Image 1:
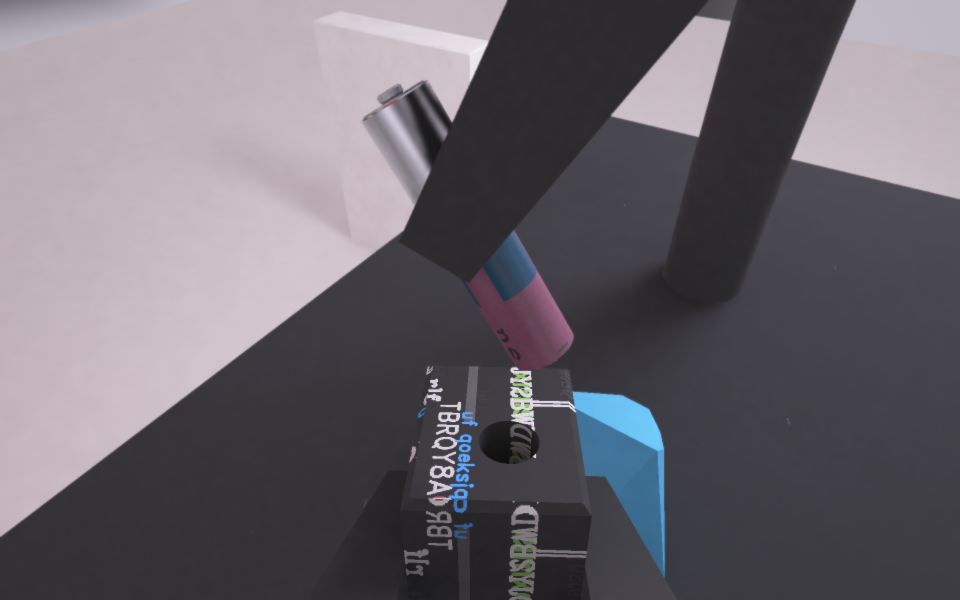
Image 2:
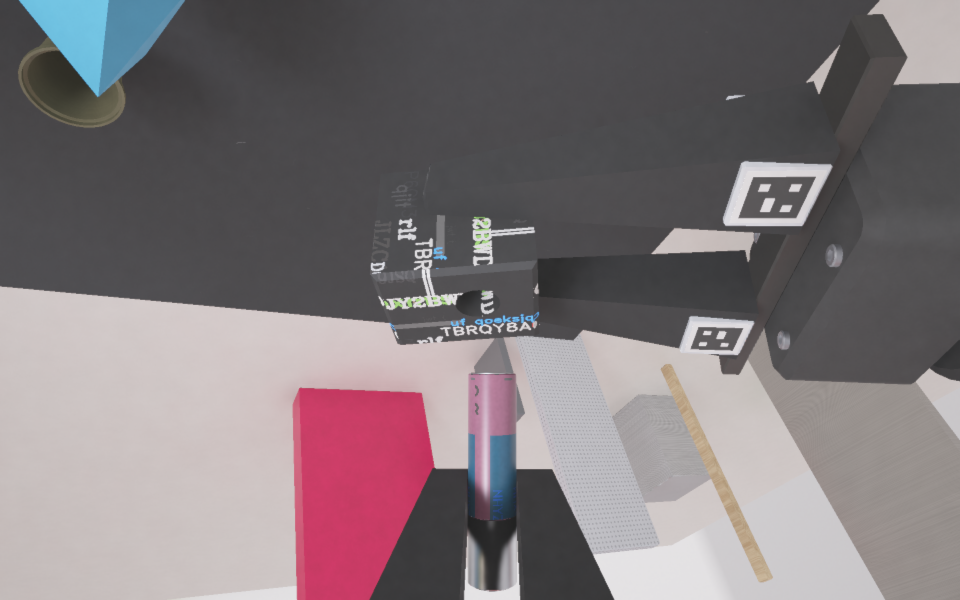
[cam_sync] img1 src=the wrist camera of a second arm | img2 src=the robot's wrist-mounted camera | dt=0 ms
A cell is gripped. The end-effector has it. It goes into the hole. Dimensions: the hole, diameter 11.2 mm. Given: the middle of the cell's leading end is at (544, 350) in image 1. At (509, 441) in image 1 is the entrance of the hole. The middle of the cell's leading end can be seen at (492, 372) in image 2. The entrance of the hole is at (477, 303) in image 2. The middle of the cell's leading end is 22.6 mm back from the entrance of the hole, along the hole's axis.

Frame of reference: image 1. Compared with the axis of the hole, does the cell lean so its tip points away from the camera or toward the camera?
Toward
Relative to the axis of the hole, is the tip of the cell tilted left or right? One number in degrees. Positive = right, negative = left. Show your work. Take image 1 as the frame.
Tip at (544, 350)
30 mm back along its center line: (447, 189)
If it were straight, that would be at (556, 166)
The difference has a component of 109.6 px left
At about 7.25 px/mm, that's 109.6 / 7.25 = 15.1 mm
Its rear end leans asin(15.1 / 30) = 30° that way, so its tip points right
Answer: 30
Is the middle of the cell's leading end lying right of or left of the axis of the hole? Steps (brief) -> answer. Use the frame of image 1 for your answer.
Tip at (544, 350), hole at (509, 441)
Gap along the axis ≈ 22.6 mm
Pushed straight in, it lands at (537, 454)
Its miss has a component of 29.4 px right
Scale that way ≈ 5.55 px/mm
Offset = 29.4 / 5.55 = 5.3 mm
Answer: Right
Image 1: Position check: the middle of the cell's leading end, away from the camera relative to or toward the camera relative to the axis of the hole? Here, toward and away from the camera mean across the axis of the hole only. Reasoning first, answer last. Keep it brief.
Image 1: tip at (544, 350), hole at (509, 441)
Image 2: tip at (492, 372), hole at (477, 303)
Let g be the gap along the axis, d the offset away from image 1's camera, and s the offset to the right in image 1
s ≈ 5.3 mm
In image 1 it looks 14.3 mm out along the axis: 0.73 g + 0.69 d - 0.02 s = 14.3
In image 2 it looks 2.7 mm across the axis (right is positive): -1.0 d - 0.02 s = 2.7
Solving: g = 22.4 mm, d = -2.8 mm
Answer: Toward
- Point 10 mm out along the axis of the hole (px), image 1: (510, 398)
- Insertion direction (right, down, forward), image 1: [0.00, 0.87, 0.50]
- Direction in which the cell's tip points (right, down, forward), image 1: [0.50, 0.79, 0.35]
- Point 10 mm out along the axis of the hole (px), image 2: (478, 337)
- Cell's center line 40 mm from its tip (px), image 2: (492, 563)
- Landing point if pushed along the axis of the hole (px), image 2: (488, 290)
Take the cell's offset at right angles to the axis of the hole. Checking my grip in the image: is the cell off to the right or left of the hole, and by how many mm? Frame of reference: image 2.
Right, 2.8 mm
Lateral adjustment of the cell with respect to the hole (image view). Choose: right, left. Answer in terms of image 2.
Left
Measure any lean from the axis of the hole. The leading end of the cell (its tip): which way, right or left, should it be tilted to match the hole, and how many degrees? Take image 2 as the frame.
Left, 2°
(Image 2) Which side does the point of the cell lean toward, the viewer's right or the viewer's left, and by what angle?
The viewer's right, 2°
